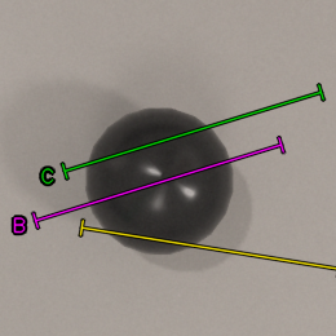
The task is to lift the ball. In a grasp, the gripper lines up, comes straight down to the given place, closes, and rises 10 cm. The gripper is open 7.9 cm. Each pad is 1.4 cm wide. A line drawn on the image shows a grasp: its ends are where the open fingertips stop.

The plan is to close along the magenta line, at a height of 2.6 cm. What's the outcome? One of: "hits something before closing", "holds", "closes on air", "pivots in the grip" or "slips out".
holds
